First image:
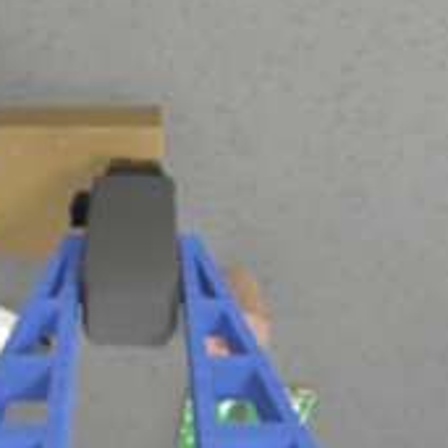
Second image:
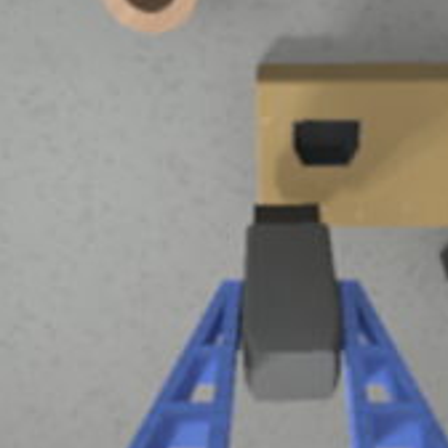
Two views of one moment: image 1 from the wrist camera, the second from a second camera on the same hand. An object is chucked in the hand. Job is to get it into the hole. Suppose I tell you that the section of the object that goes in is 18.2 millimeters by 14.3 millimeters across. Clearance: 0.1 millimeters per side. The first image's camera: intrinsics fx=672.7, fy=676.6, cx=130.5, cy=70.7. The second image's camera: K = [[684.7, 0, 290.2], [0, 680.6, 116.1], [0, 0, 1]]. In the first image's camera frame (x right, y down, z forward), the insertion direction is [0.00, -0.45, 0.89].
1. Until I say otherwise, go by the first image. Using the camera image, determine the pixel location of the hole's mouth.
[98, 209]

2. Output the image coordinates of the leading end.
[134, 179]

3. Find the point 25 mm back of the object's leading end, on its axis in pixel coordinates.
[132, 235]

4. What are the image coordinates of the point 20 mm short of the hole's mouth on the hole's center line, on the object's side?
[96, 253]

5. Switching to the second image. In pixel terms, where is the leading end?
[286, 223]

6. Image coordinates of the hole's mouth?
[326, 143]

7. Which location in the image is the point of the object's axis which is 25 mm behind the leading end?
[289, 285]

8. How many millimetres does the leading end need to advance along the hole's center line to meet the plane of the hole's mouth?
11 mm

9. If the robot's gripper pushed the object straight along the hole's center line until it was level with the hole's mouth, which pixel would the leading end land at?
[286, 201]

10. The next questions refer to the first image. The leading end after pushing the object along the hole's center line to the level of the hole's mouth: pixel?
[134, 157]

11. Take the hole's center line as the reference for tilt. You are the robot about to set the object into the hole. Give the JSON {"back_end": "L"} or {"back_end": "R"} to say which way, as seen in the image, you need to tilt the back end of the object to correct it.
{"back_end": "R"}

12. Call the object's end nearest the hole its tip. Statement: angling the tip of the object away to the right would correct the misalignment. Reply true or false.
false

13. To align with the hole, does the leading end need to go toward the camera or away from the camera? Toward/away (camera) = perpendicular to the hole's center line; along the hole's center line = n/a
away

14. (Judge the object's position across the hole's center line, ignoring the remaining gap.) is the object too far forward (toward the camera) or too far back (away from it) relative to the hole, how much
too far forward, 20 mm

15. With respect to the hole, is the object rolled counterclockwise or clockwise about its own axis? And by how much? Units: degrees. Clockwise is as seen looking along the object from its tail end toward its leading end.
0°

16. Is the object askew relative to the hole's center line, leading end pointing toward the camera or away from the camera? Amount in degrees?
2° away
